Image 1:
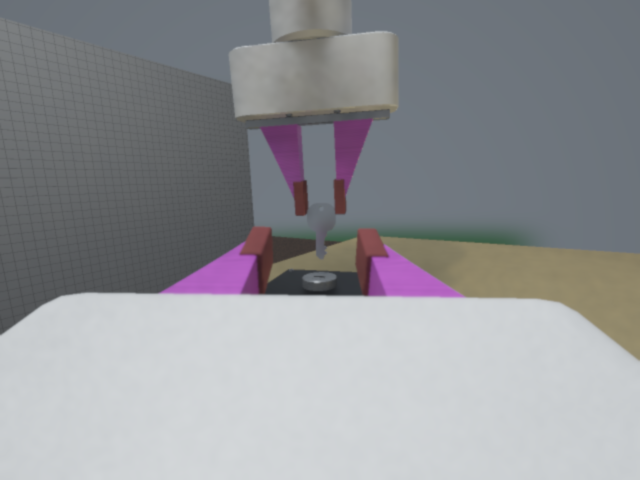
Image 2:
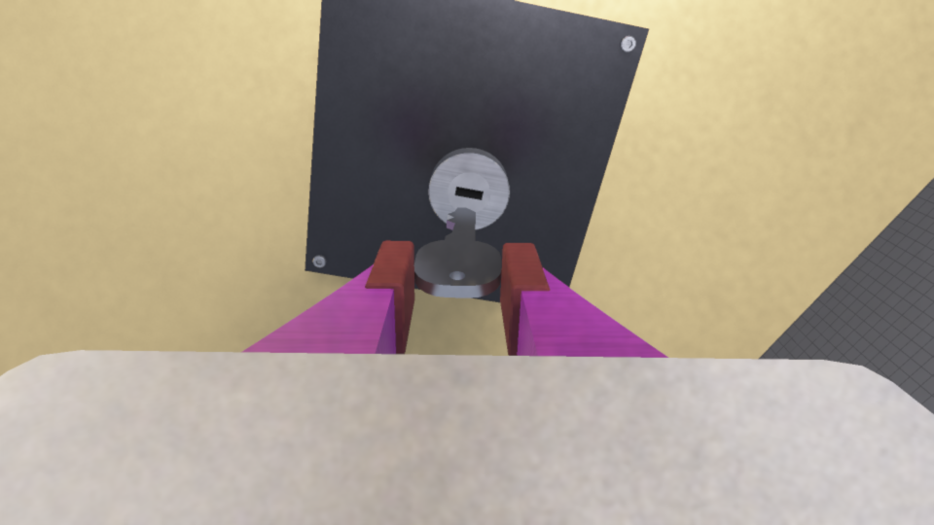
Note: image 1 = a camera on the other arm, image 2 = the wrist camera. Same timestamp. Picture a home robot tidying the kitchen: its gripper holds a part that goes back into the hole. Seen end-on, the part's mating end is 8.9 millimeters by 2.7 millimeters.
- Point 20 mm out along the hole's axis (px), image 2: (469, 213)
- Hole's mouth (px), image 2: (469, 193)
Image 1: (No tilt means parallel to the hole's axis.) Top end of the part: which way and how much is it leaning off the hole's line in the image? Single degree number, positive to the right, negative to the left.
2°
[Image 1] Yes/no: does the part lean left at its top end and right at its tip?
no
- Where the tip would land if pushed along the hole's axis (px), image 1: (322, 276)
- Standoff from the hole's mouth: 14.4 mm
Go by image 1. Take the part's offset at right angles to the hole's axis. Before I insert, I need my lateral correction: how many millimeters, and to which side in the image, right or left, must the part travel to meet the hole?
2.5 mm, left
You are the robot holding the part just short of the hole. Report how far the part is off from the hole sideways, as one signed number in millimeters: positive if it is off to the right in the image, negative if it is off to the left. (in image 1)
+2.5 mm
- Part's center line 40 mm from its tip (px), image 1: (321, 209)
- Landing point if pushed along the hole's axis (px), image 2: (462, 196)
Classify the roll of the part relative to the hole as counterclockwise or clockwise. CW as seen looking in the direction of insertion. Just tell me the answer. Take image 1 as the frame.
Counterclockwise
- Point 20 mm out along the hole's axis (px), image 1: (318, 252)
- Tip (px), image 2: (461, 211)
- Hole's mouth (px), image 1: (319, 276)
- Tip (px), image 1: (321, 259)
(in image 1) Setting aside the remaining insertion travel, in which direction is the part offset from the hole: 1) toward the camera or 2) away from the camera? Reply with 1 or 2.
2
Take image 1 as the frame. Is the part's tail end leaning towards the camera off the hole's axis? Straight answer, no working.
No
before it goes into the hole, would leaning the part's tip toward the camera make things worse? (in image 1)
yes
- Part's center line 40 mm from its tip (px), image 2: (457, 280)
